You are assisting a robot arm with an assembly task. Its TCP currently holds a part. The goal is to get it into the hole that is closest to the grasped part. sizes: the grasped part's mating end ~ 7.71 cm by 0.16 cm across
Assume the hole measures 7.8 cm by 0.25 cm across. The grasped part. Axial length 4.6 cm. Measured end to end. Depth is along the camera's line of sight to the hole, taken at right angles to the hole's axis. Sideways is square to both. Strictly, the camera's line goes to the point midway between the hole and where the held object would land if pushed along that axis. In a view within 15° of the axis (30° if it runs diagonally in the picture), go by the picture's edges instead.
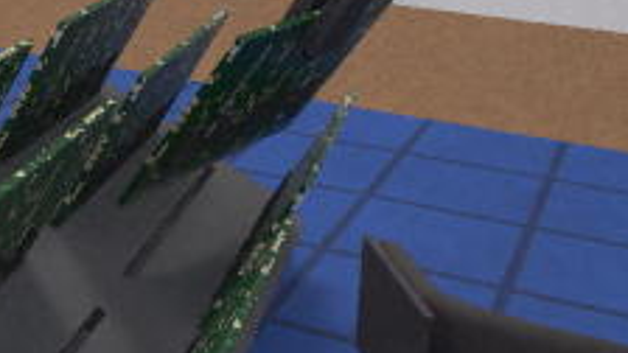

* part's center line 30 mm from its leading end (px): (287, 64)
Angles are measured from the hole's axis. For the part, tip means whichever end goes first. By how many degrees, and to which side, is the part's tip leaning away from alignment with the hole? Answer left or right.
4 degrees, left
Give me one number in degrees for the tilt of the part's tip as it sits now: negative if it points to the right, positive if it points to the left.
+4°
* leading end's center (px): (212, 160)
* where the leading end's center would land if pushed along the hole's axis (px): (168, 225)
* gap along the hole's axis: 20.0 mm
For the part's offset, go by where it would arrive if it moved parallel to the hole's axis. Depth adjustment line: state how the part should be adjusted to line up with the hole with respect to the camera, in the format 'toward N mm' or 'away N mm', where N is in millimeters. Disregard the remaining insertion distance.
away 6.9 mm
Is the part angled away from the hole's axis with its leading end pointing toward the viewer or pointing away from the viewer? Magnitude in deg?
away, 8°
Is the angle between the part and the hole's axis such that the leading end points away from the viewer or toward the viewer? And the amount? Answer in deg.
away, 8°
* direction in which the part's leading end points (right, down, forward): [-0.48, 0.65, 0.59]
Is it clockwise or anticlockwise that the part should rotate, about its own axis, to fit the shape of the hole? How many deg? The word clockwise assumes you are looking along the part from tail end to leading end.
anticlockwise, 14°
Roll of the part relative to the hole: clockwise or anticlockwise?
clockwise
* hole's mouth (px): (175, 214)
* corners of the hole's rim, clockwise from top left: (208, 164), (215, 169), (132, 279), (122, 273)
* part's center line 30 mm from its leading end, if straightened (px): (283, 53)
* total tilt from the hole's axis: 9°
